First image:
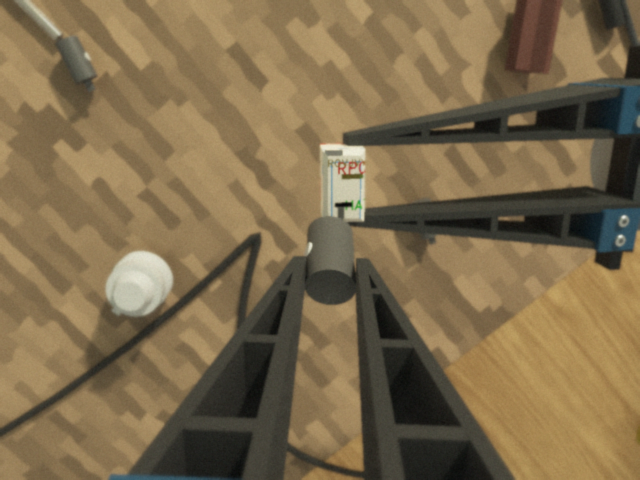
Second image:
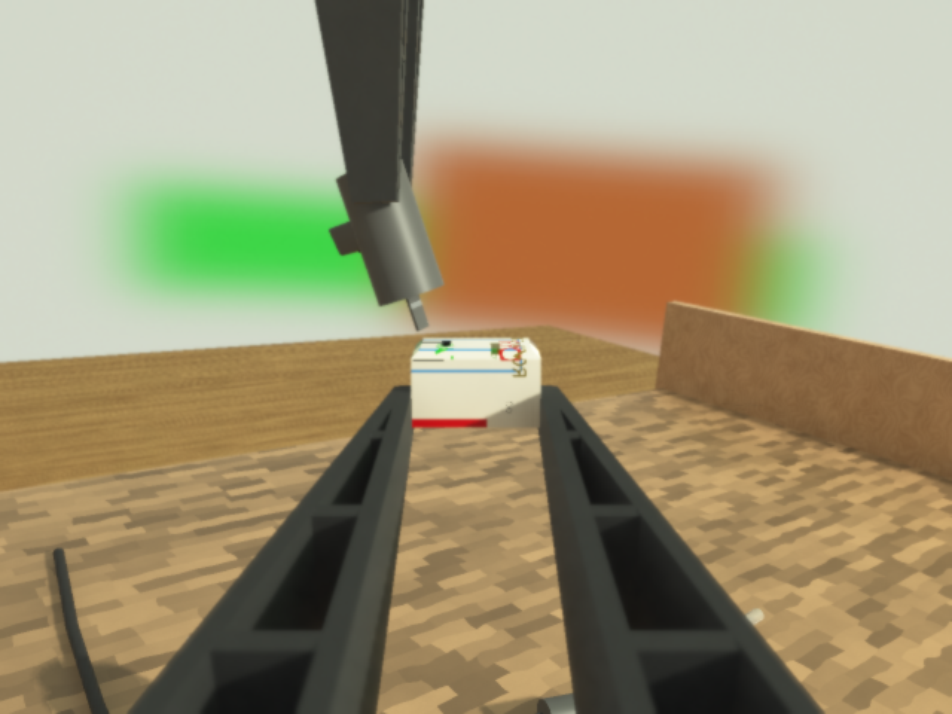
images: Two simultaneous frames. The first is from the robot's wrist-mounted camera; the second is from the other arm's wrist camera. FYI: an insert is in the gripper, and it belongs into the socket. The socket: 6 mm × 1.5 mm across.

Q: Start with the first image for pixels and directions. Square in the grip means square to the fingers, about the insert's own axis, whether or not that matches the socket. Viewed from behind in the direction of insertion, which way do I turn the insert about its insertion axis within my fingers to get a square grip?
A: Anticlockwise
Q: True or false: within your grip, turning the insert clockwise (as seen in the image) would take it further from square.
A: True
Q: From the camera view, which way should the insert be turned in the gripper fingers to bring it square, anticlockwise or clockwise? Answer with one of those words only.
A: anticlockwise
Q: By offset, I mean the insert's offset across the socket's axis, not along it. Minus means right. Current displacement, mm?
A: 6.3 mm
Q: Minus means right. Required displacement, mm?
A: -6.3 mm
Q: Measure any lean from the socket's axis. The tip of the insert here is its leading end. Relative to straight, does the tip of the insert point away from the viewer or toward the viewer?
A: toward
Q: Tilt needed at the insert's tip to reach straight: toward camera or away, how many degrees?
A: Away, 16°
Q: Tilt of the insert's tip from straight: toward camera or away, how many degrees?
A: Toward, 16°
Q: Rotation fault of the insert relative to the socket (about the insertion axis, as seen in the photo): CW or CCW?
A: CW
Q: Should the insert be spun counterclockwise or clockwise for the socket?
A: Counterclockwise
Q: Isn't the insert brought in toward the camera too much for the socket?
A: No
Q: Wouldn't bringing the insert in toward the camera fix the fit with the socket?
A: Yes
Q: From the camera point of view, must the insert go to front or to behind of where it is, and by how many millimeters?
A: To front, 3.4 mm
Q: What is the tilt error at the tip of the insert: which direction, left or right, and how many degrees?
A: Right, 9°
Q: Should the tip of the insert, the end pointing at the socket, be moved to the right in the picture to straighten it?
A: No
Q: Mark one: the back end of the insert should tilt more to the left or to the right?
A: right
